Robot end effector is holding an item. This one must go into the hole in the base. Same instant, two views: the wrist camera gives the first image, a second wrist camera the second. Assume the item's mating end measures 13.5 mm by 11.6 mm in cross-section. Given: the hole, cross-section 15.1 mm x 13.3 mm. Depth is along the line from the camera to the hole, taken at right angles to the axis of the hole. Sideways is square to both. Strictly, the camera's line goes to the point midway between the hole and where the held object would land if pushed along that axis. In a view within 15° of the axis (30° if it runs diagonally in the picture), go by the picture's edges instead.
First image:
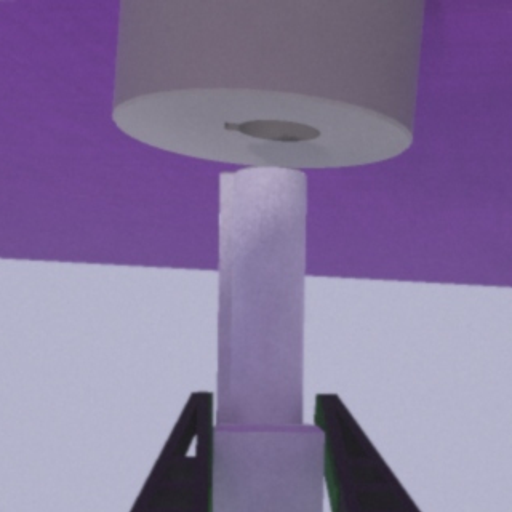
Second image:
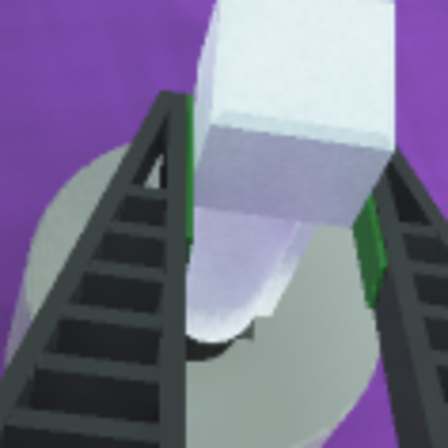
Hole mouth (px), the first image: (278, 131)
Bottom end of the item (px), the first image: (269, 174)
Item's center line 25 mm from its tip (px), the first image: (266, 334)
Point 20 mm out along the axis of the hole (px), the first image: (268, 258)
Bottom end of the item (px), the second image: (209, 299)
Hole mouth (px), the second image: (191, 314)
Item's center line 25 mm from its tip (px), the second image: (245, 210)
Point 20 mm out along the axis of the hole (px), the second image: (226, 240)
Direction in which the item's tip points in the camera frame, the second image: [-0.17, 0.52, 0.84]
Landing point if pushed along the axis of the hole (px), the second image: (197, 323)
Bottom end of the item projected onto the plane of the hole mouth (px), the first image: (273, 128)
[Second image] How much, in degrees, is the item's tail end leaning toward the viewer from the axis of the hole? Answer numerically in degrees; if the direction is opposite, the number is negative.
5
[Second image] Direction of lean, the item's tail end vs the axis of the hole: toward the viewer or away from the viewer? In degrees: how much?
5° toward
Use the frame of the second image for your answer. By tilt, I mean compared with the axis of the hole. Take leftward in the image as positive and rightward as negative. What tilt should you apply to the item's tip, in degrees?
2°
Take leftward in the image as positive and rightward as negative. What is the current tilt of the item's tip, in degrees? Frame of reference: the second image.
-2°
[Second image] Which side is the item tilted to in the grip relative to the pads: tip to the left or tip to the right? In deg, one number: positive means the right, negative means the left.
0
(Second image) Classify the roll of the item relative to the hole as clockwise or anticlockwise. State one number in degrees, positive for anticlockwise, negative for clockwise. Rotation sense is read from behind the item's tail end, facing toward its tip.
0
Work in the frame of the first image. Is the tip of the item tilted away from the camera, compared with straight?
Yes
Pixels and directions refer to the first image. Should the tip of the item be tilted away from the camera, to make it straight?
No
